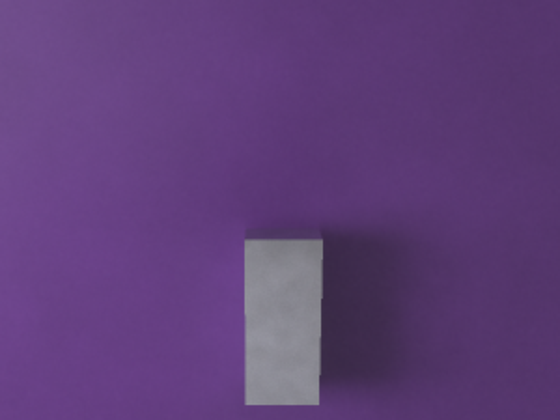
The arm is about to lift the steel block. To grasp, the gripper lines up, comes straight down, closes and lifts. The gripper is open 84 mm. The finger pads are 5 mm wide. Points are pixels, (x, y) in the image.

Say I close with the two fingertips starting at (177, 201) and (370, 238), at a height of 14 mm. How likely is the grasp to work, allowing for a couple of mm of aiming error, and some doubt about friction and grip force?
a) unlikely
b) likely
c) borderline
a
